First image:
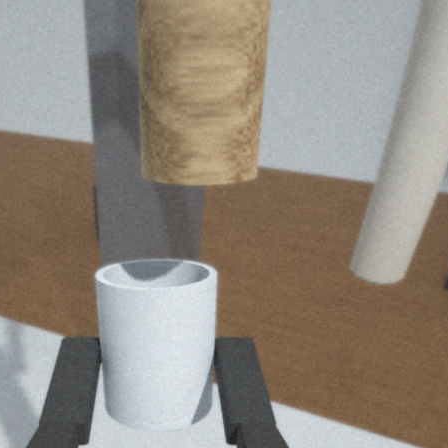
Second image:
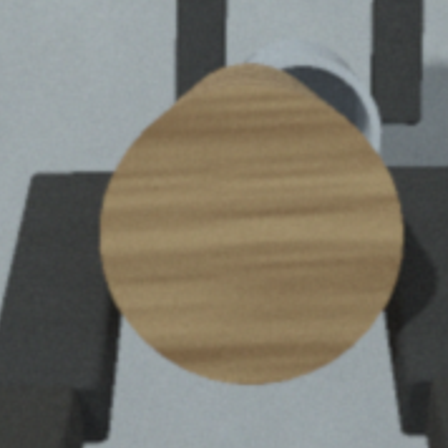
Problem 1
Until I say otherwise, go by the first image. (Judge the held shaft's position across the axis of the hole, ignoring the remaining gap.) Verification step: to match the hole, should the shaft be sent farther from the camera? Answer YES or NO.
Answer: YES

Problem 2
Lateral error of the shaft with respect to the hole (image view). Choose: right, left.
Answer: Right

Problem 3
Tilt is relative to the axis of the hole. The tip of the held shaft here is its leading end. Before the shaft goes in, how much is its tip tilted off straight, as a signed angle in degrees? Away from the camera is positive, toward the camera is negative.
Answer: +5°

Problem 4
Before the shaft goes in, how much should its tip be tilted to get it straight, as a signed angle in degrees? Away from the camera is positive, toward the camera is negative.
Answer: -5°

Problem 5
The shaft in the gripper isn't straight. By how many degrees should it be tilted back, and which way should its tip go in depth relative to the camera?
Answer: 5°, tip toward the camera
